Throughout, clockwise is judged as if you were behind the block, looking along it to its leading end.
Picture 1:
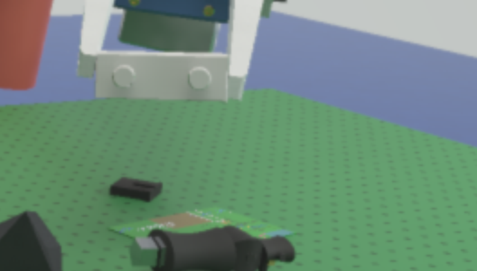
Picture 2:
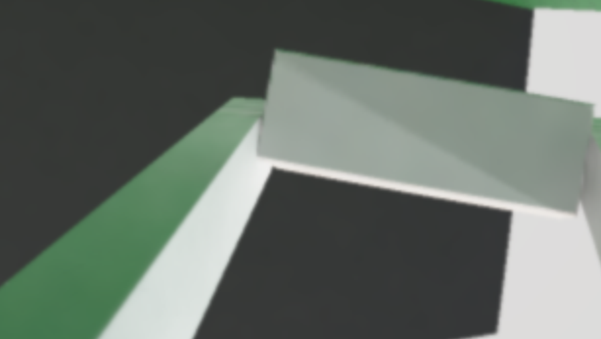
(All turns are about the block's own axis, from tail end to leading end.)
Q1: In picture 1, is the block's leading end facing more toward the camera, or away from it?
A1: toward
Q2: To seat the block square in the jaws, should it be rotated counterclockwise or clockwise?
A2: counterclockwise
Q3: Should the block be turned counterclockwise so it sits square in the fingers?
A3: yes
